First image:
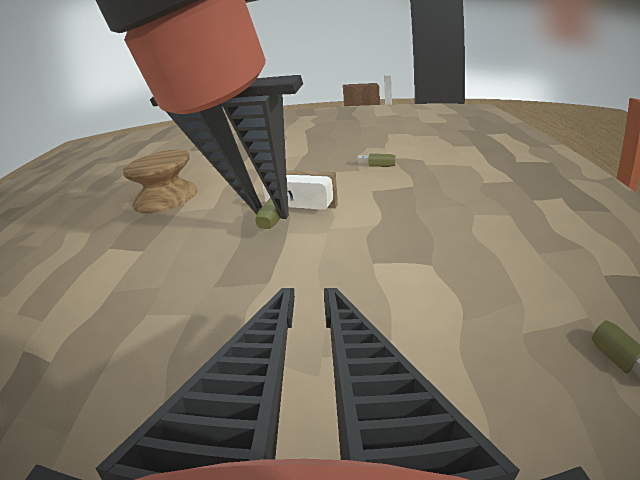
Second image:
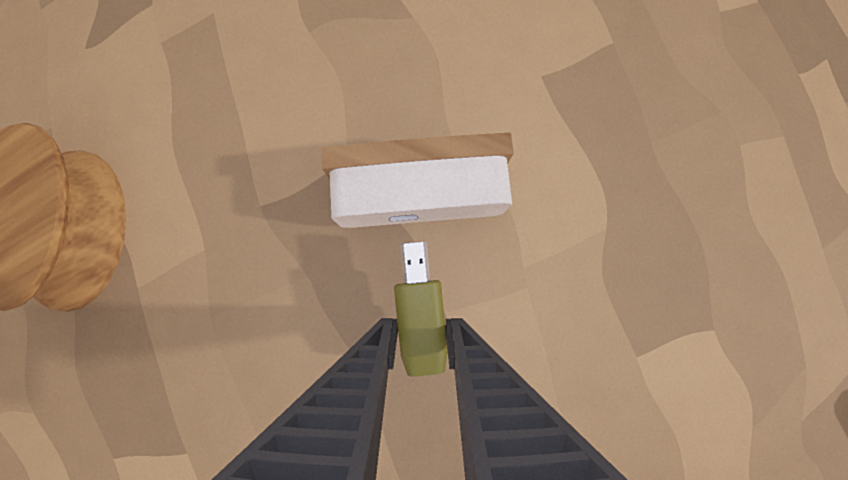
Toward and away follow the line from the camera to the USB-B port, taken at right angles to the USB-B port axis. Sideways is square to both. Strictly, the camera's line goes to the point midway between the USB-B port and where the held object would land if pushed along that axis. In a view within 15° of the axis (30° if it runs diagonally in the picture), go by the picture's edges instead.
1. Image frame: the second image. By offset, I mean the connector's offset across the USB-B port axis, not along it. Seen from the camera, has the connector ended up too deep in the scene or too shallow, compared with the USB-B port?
Too shallow
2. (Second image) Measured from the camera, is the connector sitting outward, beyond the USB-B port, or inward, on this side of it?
Inward
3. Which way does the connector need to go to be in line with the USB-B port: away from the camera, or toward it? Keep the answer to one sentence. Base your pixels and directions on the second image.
It needs to go away from the camera.
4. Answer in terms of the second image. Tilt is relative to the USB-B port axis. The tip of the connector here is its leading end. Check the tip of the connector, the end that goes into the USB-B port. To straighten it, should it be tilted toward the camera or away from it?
Away from it
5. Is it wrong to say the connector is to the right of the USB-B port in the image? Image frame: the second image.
No
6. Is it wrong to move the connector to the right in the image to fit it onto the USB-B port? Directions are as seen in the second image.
Yes
